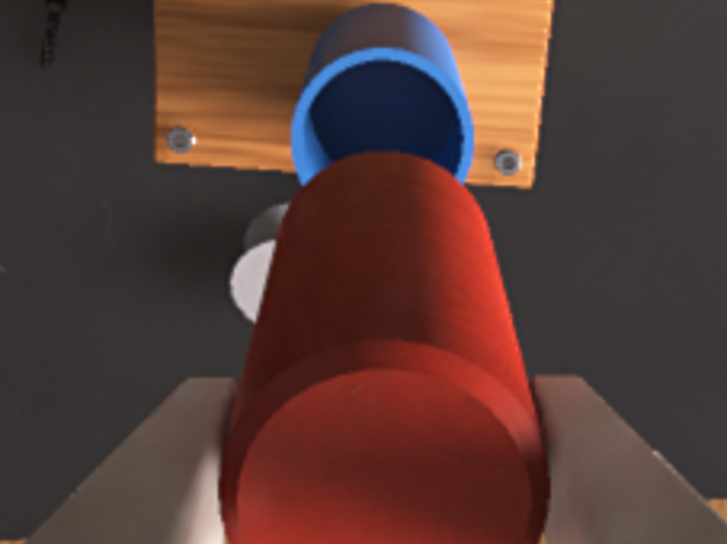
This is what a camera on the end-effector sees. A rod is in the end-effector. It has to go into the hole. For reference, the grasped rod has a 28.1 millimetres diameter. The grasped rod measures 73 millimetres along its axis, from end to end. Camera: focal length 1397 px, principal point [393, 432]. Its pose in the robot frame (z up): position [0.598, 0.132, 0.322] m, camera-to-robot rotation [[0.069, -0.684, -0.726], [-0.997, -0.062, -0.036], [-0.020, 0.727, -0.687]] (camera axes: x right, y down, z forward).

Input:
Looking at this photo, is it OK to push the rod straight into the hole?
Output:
Yes. It's lined up and straight, so slide it straight in.
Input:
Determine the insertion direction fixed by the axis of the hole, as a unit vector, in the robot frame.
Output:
[-0.39, 0.00, -0.92]
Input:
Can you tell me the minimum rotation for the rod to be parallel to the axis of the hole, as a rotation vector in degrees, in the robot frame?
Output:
[0, 0, 0]
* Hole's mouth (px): [382, 142]
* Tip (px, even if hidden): [383, 254]
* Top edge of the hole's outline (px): [382, 59]
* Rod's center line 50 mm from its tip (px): [383, 401]
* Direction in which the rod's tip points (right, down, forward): [-0.01, -0.40, 0.91]
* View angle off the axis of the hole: 12.1°
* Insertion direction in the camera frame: [-0.01, -0.40, 0.91]
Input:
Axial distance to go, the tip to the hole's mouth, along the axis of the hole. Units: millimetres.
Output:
Can't tell exactly when looking along the axis: about 52 to 78 mm. A side view would help.
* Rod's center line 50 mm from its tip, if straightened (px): [383, 401]
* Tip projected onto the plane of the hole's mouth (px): [382, 142]
